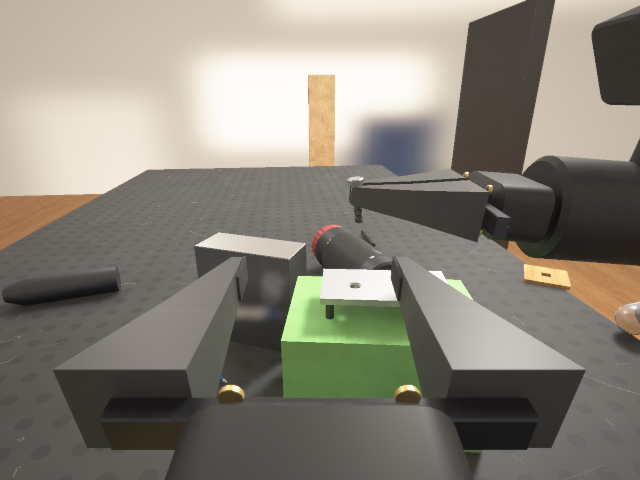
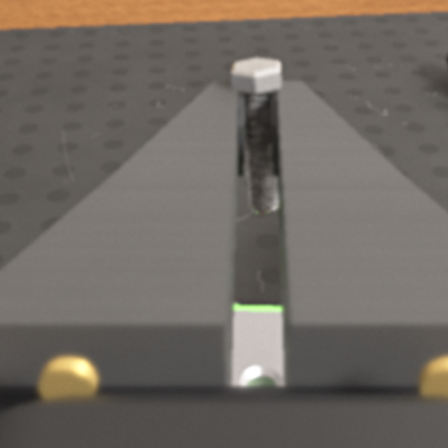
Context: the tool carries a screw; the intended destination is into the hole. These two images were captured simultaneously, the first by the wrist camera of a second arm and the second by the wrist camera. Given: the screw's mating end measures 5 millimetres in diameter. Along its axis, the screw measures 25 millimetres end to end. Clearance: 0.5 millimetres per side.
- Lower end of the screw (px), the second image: (263, 206)
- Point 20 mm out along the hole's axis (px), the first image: (356, 254)
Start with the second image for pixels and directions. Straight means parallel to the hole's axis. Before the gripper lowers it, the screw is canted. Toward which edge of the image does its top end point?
Left
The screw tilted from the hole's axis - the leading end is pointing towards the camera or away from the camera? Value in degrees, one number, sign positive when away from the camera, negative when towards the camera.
-6
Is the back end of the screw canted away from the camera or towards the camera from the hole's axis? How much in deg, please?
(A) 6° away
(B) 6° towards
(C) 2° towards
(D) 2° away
A
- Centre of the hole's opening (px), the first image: (355, 285)
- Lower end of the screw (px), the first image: (358, 221)
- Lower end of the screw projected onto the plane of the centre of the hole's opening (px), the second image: (262, 385)
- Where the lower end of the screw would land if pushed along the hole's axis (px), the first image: (356, 285)
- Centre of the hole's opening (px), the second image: (261, 382)
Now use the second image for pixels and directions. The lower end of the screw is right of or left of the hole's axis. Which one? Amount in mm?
Right, 0.3 mm
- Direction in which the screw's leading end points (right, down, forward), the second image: [0.05, 0.95, 0.30]
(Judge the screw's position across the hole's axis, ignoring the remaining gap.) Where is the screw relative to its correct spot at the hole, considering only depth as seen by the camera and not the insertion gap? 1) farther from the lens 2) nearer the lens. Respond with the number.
2
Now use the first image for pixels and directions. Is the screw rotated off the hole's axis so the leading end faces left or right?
Right
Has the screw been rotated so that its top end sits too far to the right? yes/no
no
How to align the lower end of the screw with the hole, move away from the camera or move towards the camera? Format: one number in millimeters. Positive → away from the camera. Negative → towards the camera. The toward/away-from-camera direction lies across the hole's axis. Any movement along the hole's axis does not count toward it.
-0.3
